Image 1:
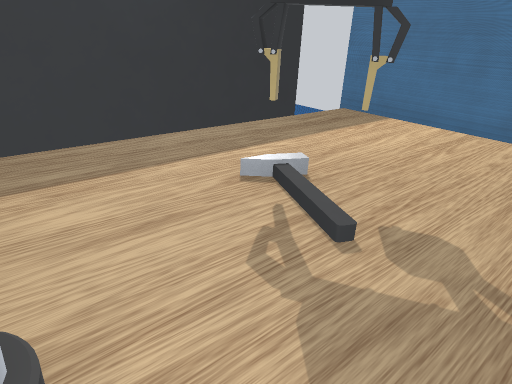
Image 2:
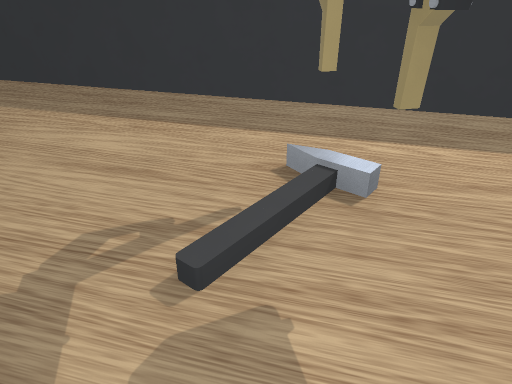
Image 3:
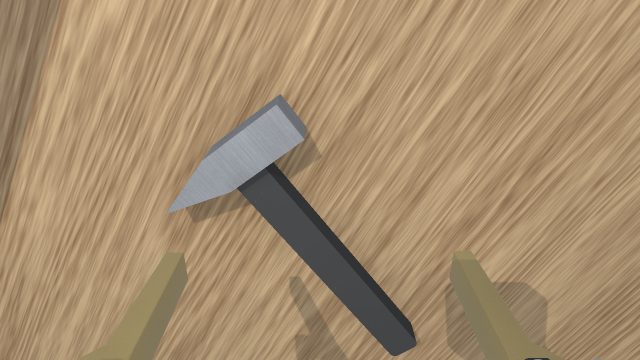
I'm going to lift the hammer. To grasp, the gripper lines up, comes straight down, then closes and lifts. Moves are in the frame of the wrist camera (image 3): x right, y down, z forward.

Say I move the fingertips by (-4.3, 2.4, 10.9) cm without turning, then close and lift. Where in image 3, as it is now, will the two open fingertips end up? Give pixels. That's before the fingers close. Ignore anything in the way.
(174, 268) and (330, 267)

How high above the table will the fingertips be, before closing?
0.8 cm

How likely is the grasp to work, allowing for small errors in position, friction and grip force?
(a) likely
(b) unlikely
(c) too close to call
b

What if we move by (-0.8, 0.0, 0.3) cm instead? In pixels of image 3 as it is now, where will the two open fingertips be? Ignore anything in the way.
(168, 265) and (429, 263)

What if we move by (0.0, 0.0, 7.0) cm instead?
(227, 239) and (410, 238)

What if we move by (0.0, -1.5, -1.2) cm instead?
(174, 231) and (462, 229)
